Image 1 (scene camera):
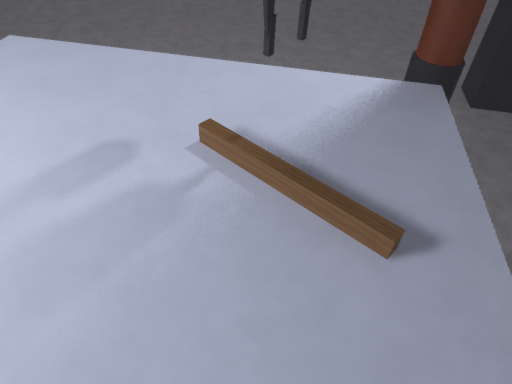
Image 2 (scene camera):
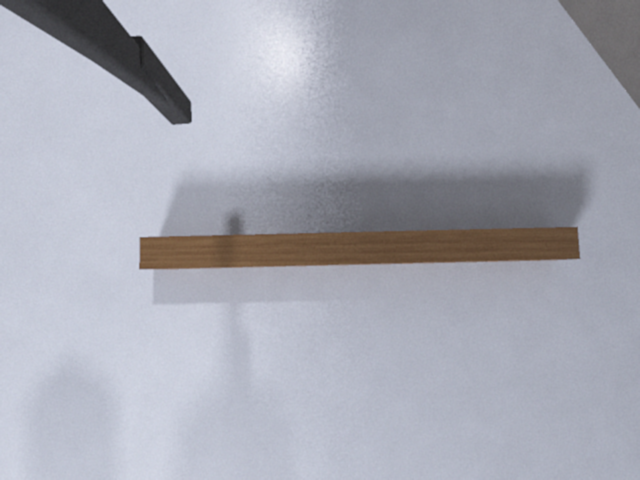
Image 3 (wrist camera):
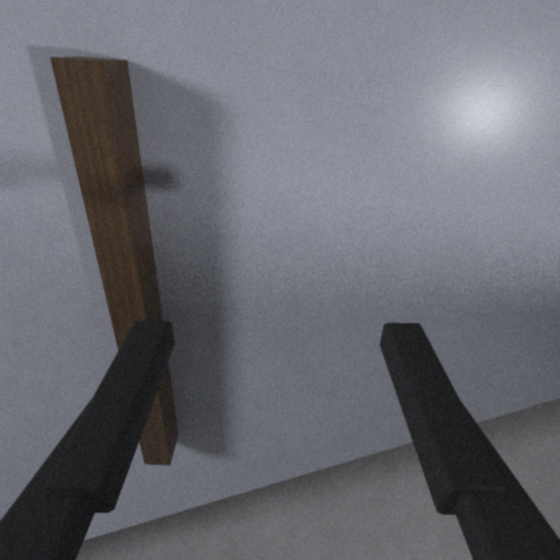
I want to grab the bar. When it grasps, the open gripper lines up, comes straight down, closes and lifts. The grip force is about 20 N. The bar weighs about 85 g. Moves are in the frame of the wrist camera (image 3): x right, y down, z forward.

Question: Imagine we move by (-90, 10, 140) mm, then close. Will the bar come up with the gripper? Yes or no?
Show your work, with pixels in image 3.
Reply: Open fingertips: (97, 315) and (181, 316)
Their height above the table: 2 mm
Way in: clear.
The fingers overlap it by 24 mm from their tips.
Width at the pads: 20 mm
Once gripped, the pads press on it head-on.
Weight: about 85 g
Center of mass: (138, 316), 8 mm horizontally from the middle of where it's gripped
The pads can hold that.
Answer: Yes
